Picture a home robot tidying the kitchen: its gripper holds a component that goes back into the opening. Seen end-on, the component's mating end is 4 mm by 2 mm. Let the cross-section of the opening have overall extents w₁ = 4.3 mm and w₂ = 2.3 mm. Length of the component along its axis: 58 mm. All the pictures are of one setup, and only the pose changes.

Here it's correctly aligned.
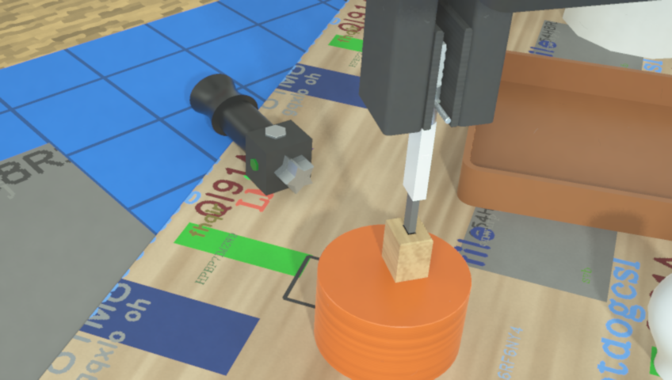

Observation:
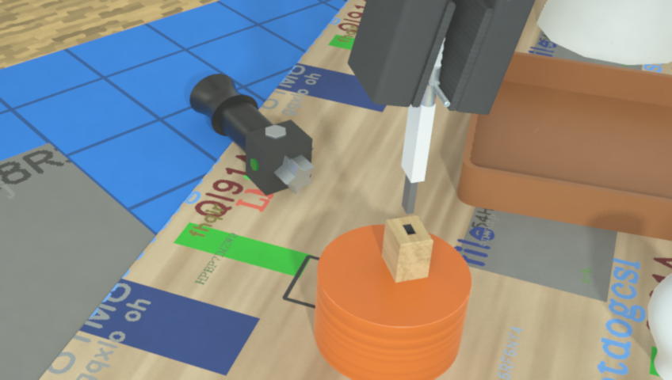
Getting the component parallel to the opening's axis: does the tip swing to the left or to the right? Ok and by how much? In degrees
1° right
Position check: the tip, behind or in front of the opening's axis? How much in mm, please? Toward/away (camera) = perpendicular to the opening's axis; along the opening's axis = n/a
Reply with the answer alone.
0.1 mm behind
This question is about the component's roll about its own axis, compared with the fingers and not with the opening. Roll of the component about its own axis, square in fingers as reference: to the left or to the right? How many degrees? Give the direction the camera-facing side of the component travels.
1° right
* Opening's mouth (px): (409, 229)
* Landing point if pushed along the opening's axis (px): (405, 228)

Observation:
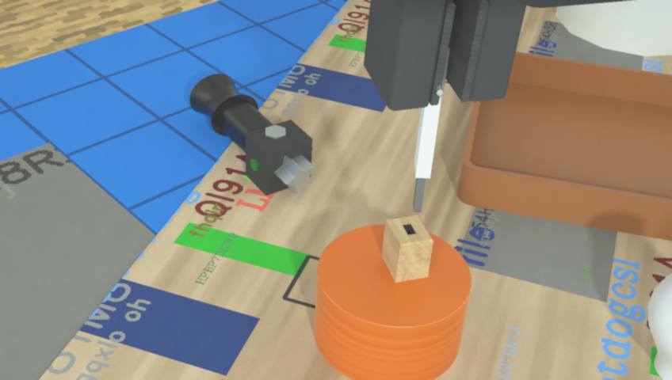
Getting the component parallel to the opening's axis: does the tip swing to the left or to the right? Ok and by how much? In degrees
0°
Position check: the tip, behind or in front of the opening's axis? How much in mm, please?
3.5 mm in front
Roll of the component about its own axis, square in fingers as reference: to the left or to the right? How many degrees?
19° left
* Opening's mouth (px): (409, 229)
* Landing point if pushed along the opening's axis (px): (412, 238)

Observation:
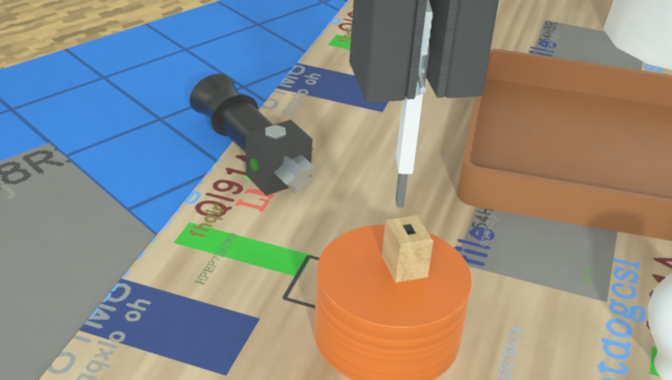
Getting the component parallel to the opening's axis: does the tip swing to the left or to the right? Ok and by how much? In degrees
0°
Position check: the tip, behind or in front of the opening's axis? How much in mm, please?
0.3 mm behind
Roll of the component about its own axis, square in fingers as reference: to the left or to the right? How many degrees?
9° left
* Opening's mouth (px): (409, 229)
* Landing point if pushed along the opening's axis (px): (396, 227)

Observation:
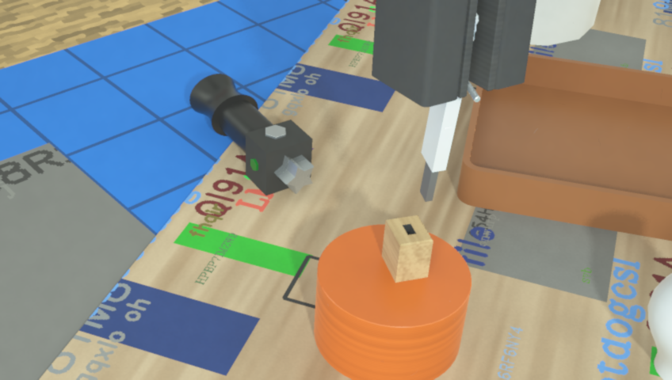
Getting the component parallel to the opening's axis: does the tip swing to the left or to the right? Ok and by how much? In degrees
3° right
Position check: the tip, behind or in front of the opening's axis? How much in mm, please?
4.5 mm in front
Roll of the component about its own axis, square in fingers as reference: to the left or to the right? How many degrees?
14° left
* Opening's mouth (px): (409, 229)
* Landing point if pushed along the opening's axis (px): (419, 241)

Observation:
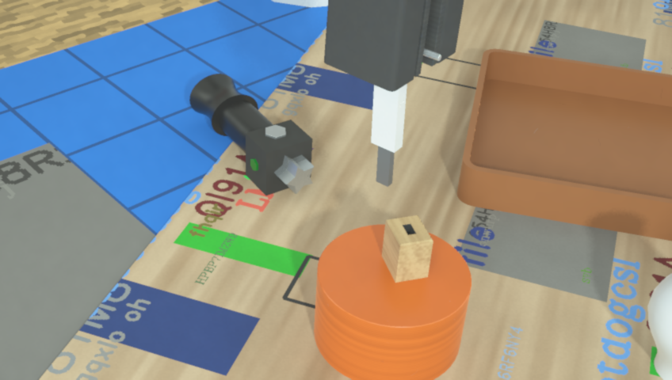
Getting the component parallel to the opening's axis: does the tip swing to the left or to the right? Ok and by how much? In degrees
2° left
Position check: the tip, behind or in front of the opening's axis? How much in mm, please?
4.4 mm behind
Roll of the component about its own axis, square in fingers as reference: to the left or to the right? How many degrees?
0°
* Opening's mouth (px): (409, 229)
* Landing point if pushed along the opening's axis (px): (380, 216)
